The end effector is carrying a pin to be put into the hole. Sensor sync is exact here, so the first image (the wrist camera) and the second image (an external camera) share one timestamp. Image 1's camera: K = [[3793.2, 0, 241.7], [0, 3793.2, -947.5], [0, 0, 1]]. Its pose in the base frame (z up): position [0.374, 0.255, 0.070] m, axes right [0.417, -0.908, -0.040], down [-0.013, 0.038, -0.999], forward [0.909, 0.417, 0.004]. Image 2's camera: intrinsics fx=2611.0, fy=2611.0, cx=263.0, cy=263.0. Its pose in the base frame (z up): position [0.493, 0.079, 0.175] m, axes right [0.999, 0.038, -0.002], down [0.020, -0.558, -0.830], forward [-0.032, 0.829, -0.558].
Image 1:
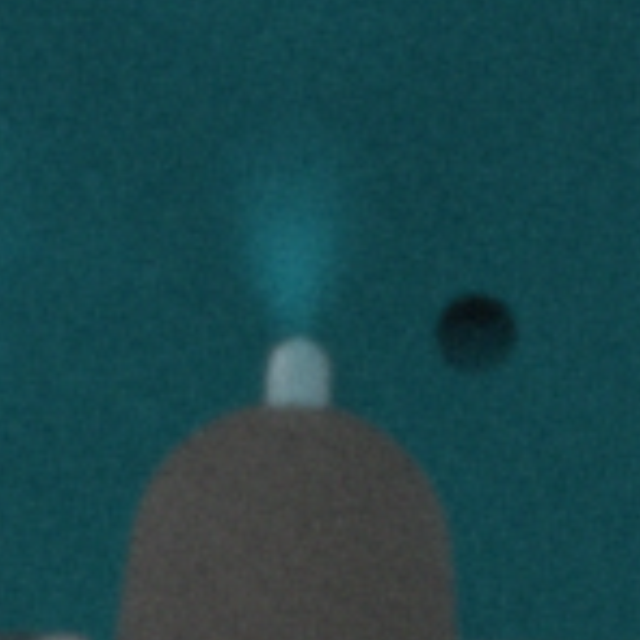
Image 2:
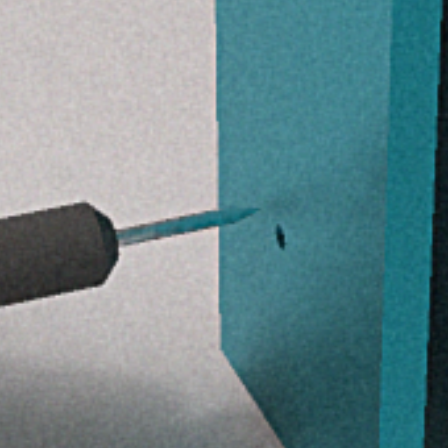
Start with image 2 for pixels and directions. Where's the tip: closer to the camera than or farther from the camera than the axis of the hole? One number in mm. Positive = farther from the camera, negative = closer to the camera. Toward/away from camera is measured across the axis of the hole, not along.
5
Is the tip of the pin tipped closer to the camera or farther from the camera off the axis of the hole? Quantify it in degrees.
1 degree closer
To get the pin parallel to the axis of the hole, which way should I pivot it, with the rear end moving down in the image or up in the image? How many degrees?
0 degrees
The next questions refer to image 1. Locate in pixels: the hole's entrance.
(476, 334)
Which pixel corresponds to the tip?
(299, 341)
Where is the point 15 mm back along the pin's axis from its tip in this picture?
(292, 522)
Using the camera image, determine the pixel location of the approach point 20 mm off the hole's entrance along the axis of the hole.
(509, 585)
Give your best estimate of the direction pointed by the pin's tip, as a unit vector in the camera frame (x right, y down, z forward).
[0.03, 0.00, 1.00]
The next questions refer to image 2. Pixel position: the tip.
(258, 209)
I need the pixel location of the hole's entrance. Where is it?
(280, 237)
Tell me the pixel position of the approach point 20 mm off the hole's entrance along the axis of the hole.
(93, 278)
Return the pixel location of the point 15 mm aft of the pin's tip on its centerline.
(120, 237)
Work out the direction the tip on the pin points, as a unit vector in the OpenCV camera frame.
[0.93, -0.20, 0.29]
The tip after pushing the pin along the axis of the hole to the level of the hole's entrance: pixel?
(260, 209)
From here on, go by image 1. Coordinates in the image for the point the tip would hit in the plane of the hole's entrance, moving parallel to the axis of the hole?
(299, 339)
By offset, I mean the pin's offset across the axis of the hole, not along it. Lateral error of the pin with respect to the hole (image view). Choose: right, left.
Left
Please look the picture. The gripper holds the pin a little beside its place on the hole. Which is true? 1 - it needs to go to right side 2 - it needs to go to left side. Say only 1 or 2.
1
